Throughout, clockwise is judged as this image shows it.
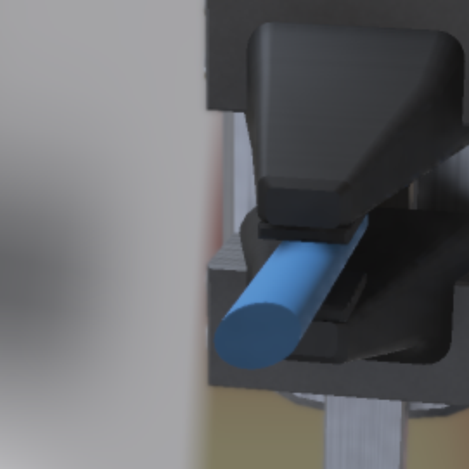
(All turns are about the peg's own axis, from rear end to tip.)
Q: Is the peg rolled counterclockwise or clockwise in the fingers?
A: Counterclockwise
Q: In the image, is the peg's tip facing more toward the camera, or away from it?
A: Toward
